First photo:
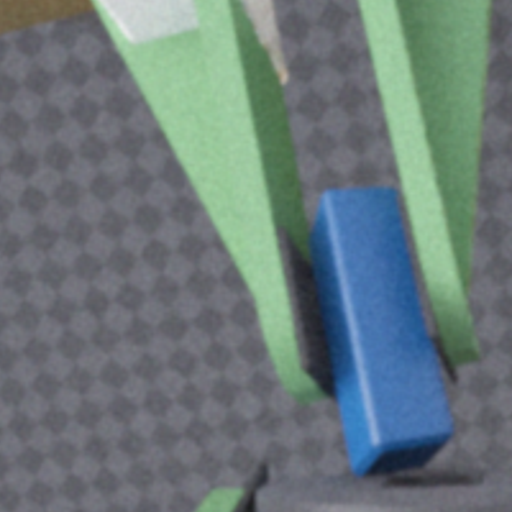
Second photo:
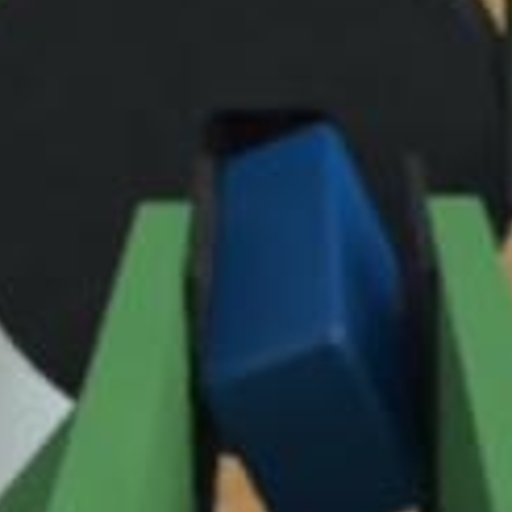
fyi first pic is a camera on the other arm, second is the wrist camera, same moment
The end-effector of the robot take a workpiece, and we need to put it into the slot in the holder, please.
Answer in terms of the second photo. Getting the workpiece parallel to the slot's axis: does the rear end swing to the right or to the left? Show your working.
Tip at [309, 213]
30 mm back along its center line: [313, 420]
If it were straight, that would be at [205, 308]
The difference has a component of 102.1 px to the right
At about 15.4 px/mm, that's 102.1 / 15.4 = 6.6 mm
Its rear end leans asin(6.6 / 30) = 13° that way, so its tip points to the left
Answer: Left

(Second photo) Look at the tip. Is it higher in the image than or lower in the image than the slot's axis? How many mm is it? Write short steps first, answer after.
Tip at [309, 213], slot at [271, 205]
Gap along the axis ≈ 2.5 mm
Pushed straight in, it lands at [316, 207]
Its miss has a component of 0.1 px toward the bottom of the picture
Scale that way ≈ 12.05 px/mm
Offset = 0.1 / 12.05 = 0.0 mm
Answer: 0.0 mm

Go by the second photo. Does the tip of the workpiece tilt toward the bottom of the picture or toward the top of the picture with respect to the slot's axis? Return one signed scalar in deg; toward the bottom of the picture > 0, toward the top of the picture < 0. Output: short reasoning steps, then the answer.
Tip at [309, 213]
30 mm back along its center line: [313, 420]
If it were straight, that would be at [205, 308]
The difference has a component of 112.3 px toward the bottom of the picture
At about 15.73 px/mm, that's 112.3 / 15.73 = 7.1 mm
Its rear end leans asin(7.1 / 30) = 14° that way, so its tip points toward the top of the picture
Answer: -14

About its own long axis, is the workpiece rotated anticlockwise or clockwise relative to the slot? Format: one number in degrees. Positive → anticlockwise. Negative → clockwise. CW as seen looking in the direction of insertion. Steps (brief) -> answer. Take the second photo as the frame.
Across its tip, its midline runs from [262, 232] to [356, 194]
Matched to the slot, that would run from [258, 217] to [360, 209]
So it's rolled about 19° anticlockwise
Answer: +19

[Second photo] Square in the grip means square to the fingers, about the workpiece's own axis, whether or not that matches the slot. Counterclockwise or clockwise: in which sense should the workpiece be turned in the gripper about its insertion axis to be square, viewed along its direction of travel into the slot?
Clockwise
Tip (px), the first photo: [403, 460]
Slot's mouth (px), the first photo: [435, 480]
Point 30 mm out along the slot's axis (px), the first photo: [430, 228]
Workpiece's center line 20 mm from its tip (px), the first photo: [370, 305]
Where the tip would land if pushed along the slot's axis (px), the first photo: [403, 481]
